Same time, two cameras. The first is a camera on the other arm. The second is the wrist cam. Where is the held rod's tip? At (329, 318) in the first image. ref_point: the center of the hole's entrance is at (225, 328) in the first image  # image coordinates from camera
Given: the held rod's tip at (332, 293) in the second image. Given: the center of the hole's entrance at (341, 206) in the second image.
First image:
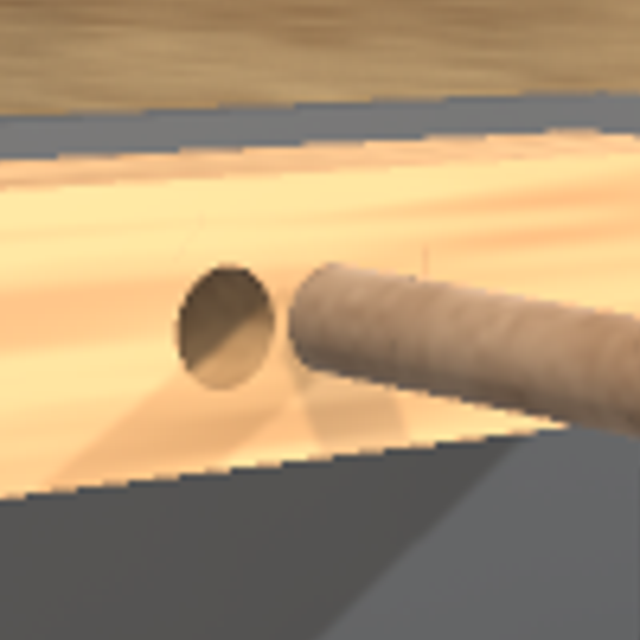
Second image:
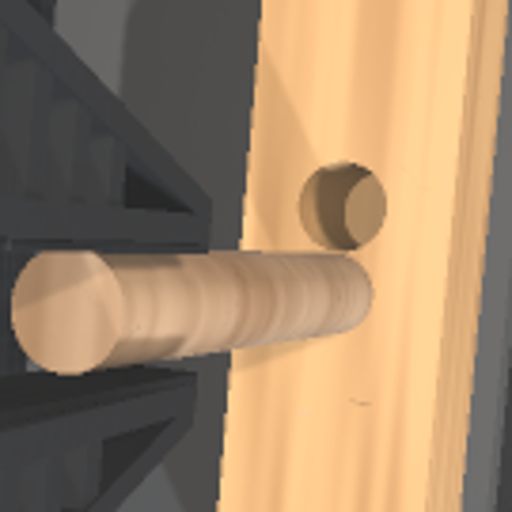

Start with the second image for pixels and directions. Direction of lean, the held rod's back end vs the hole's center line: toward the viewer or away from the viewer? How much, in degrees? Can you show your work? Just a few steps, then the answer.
If it were straight, the held rod would be seen about 16° from end-on
It's seen about 17° from end-on
Its back end leans 17 - 16 = 1° away from the viewer, so its tip points toward the viewer
Answer: away, 1 degree

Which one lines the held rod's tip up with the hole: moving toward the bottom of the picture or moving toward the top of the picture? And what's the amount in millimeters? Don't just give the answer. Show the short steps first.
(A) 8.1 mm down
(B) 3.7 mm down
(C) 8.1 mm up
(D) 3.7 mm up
Tip at (332, 293), hole at (341, 206)
Gap along the axis ≈ 1.3 mm
Pushed straight in, it lands at (336, 293)
Its miss has a component of 86.5 px toward the bottom of the picture
Scale that way ≈ 10.62 px/mm
Offset = 86.5 / 10.62 = 8.1 mm
Answer: C

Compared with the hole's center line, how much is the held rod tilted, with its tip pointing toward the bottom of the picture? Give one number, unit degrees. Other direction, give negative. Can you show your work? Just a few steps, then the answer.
Tip at (332, 293)
50 mm back along its center line: (87, 308)
If it were straight, that would be at (105, 310)
The difference has a component of 0.8 px toward the top of the picture
At about 16.49 px/mm, that's 0.8 / 16.49 = 0.0 mm
Its back end leans asin(0.0 / 50) = 0° that way
Answer: 0
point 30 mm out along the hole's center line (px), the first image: (531, 378)
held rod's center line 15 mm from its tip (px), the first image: (477, 346)
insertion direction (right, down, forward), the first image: [-0.69, -0.03, 0.73]
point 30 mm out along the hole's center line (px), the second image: (233, 192)
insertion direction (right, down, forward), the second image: [0.45, 0.00, 0.89]
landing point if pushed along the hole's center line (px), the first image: (318, 316)

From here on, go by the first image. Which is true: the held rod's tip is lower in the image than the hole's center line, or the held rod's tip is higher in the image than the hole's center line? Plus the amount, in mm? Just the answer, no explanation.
higher, 1.8 mm
